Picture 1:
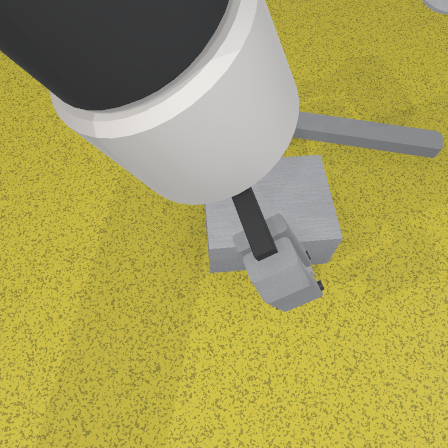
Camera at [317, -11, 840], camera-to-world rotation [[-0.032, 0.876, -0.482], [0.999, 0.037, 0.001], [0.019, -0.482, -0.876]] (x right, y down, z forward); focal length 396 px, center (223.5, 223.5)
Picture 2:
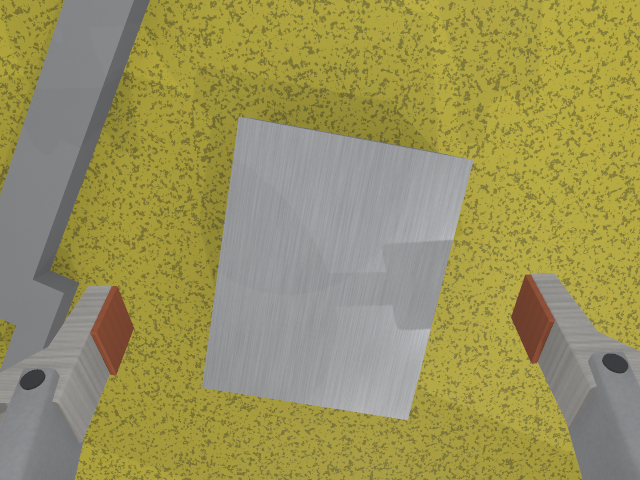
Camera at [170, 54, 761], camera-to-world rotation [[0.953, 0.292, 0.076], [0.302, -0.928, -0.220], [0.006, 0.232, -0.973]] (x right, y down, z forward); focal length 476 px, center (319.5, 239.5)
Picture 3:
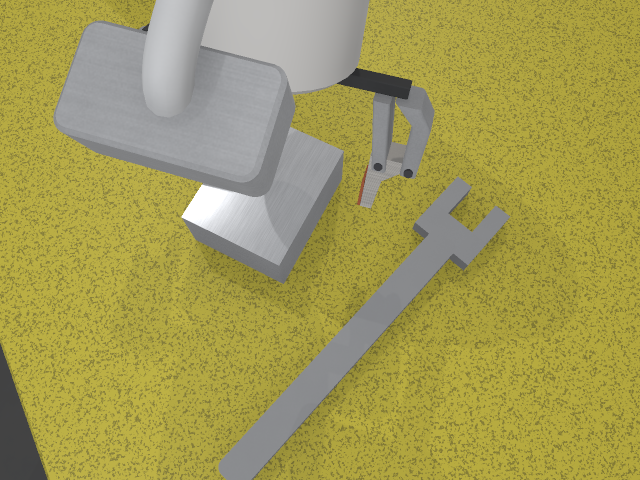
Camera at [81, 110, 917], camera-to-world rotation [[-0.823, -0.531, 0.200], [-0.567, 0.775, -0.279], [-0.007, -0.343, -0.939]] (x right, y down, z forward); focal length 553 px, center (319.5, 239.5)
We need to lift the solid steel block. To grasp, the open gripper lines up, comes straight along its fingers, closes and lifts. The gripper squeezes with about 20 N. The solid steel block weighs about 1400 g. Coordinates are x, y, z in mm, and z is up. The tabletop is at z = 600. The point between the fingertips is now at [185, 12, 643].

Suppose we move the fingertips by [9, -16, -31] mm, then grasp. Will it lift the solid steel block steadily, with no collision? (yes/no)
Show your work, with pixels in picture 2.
Open fingertips: [178, 323] and [486, 314]
Their height above the table: 12 mm
Way in: clear.
The fingers overlap it by 30 mm from their tips.
Width at the pads: 64 mm
Once gripped, the pads press on it head-on.
Weight: about 1400 g
Center of mass: [328, 261]
That's more twist than the pads can resist.
Answer: no

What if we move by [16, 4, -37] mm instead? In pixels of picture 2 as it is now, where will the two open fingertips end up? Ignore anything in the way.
[217, 268] and [520, 259]
